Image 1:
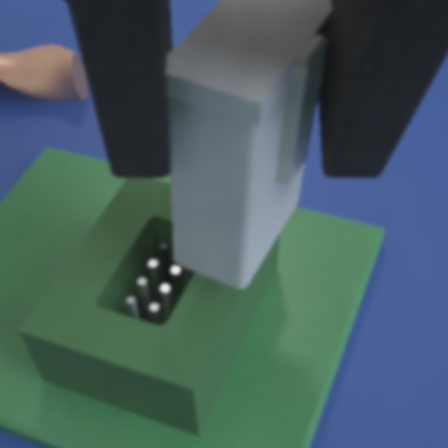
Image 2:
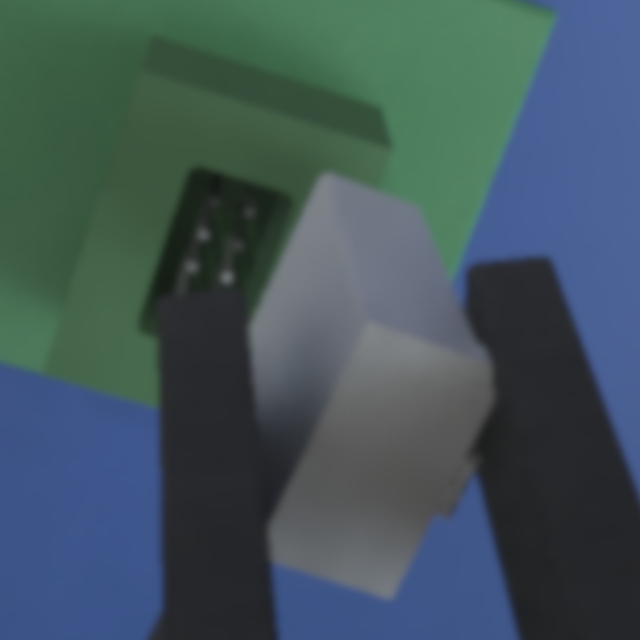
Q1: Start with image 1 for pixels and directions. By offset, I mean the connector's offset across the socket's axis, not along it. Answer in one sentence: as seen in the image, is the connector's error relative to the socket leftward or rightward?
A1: Its error is rightward.
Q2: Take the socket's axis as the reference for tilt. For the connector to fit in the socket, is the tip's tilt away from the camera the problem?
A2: Yes
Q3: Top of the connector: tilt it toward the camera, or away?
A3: Away
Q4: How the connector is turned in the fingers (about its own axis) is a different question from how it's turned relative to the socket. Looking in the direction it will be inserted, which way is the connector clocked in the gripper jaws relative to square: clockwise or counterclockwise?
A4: Clockwise
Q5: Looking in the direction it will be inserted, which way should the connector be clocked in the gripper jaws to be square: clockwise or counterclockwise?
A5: Counterclockwise
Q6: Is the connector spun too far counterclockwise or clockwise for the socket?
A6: Clockwise
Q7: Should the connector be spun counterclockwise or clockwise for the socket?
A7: Counterclockwise
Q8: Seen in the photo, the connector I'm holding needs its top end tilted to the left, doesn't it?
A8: Yes
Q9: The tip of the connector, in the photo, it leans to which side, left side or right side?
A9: left
